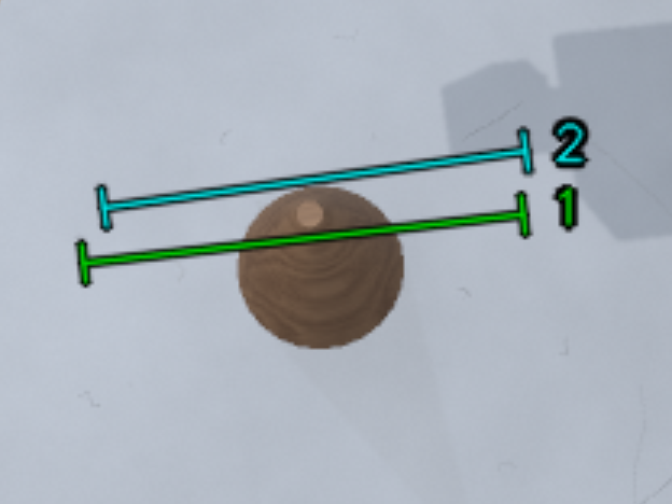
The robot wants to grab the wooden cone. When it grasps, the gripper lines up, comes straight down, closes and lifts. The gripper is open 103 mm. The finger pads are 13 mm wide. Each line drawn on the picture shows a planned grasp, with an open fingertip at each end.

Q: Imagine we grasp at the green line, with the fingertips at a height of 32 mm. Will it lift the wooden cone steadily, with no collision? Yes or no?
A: Yes
